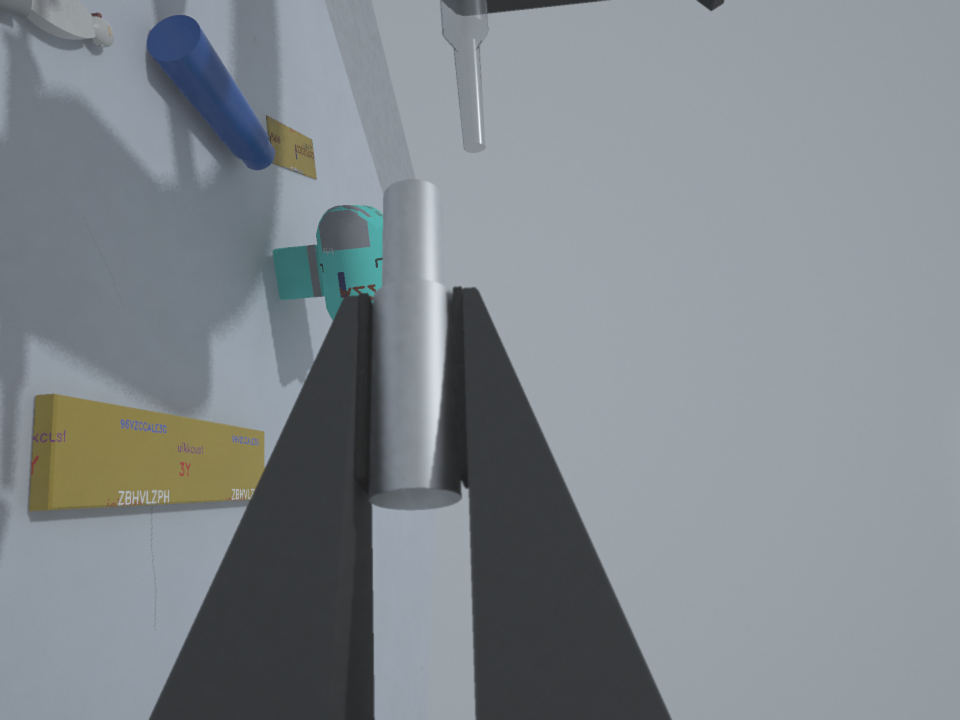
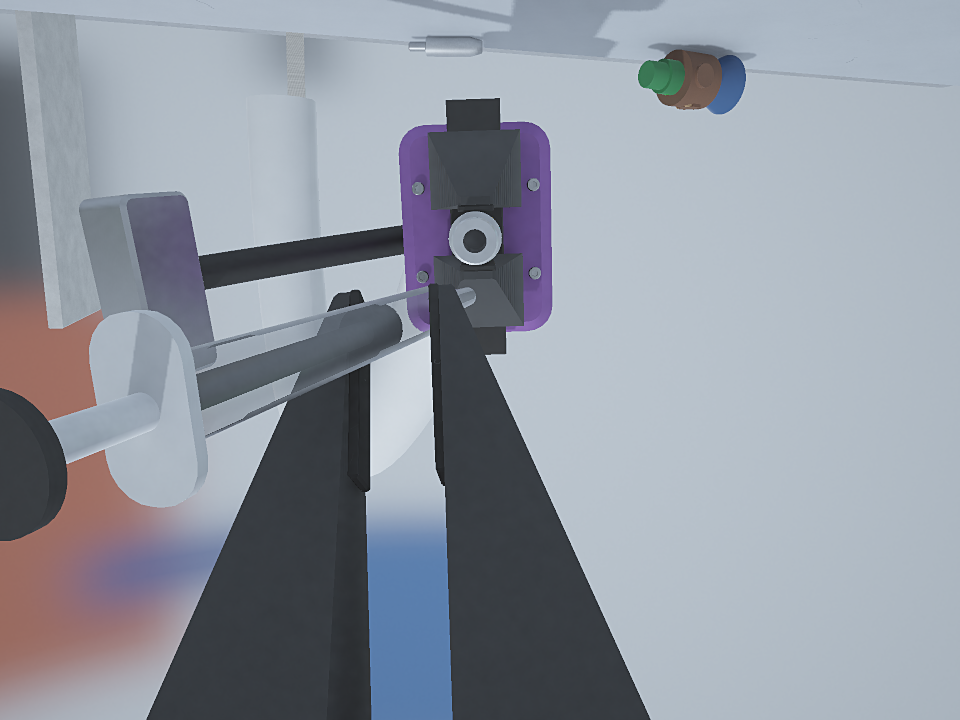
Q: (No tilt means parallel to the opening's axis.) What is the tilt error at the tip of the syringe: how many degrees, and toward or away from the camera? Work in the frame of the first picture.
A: 16° away from the camera
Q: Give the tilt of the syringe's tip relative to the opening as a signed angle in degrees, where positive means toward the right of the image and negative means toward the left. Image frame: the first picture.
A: +2°
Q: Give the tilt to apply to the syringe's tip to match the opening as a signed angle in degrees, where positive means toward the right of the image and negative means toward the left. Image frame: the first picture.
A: -2°
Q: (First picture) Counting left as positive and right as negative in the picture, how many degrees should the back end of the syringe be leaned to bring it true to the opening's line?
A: -2°
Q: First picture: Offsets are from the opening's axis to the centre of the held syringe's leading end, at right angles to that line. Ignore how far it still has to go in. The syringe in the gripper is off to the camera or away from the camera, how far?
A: To the camera, 3 mm.
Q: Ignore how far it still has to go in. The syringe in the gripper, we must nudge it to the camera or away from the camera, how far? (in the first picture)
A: Away from the camera, 3 mm.
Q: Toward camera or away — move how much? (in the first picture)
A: 3 mm away from the camera.
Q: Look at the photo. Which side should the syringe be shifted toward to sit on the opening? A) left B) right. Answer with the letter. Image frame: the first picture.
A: A
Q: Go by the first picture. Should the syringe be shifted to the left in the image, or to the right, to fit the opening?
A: It should be shifted to the left.
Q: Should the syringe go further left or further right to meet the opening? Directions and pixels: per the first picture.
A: left
